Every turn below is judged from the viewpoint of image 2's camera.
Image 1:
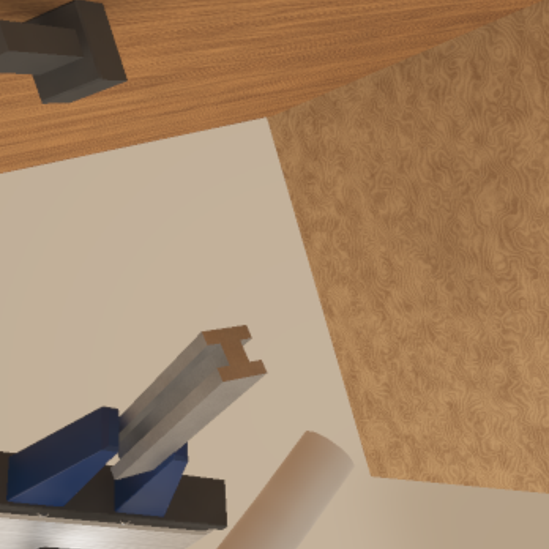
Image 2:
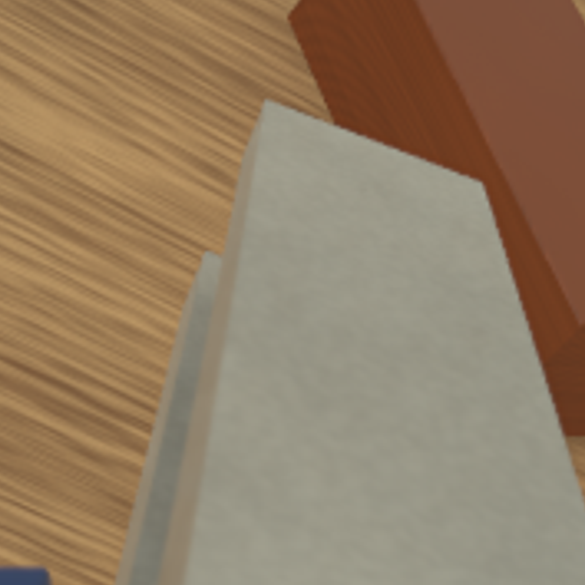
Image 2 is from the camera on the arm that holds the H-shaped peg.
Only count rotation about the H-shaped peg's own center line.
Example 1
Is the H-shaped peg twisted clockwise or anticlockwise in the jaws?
Clockwise
